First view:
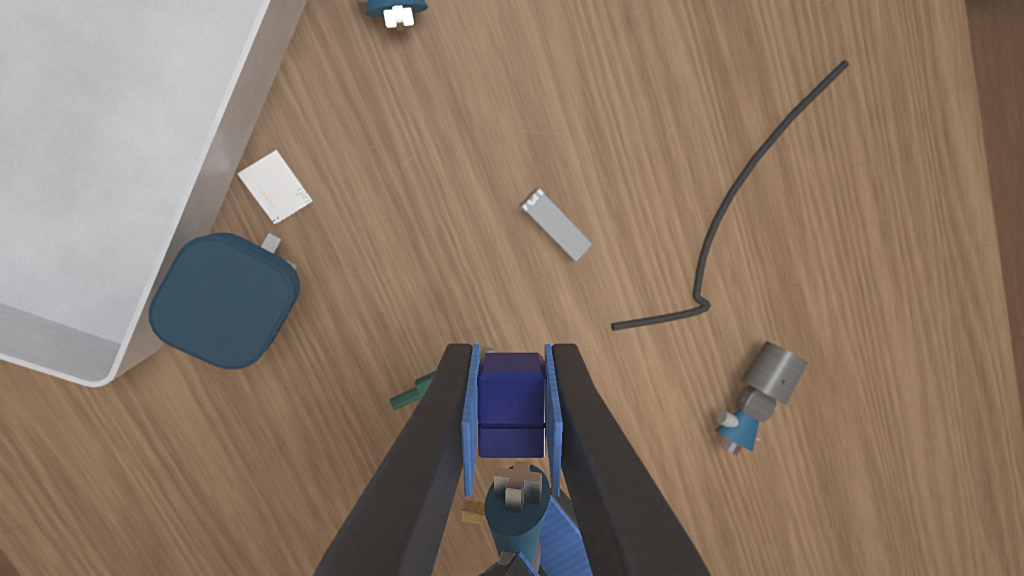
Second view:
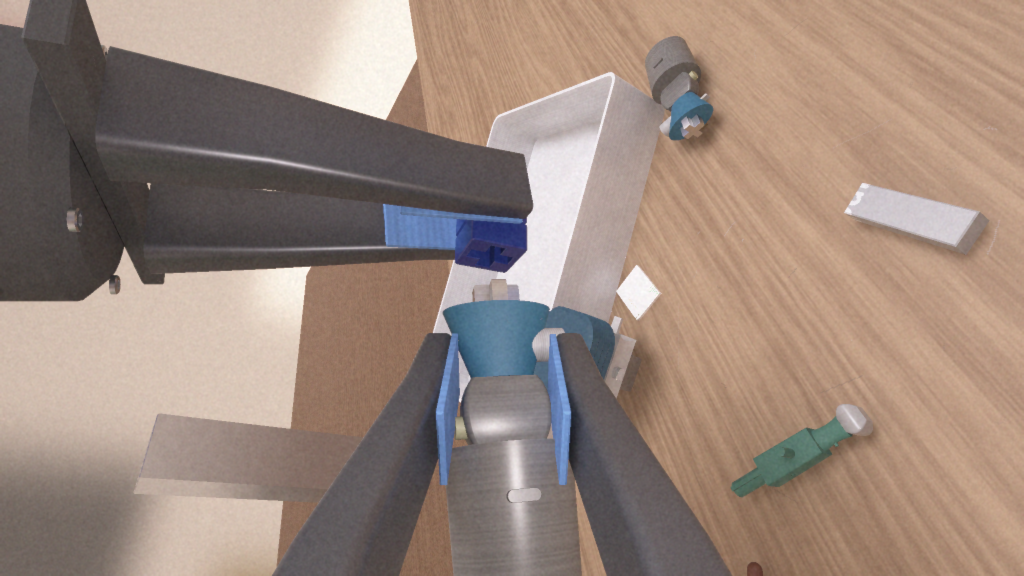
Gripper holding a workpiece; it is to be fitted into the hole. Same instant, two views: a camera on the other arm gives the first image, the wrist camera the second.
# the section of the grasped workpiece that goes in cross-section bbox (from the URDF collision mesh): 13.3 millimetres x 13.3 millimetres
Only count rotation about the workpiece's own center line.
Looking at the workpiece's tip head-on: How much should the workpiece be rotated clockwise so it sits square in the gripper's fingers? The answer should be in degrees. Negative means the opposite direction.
+10
